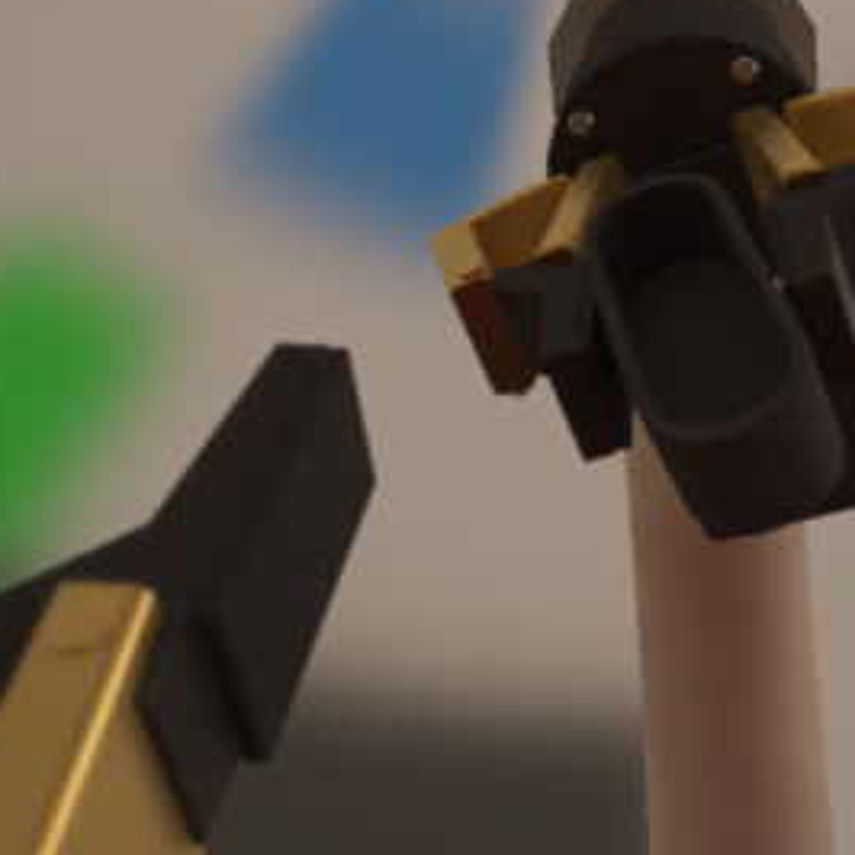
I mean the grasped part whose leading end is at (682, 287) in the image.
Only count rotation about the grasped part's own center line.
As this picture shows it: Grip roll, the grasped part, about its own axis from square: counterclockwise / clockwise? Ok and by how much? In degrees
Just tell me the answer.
counterclockwise, 10°

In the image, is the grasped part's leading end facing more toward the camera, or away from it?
toward
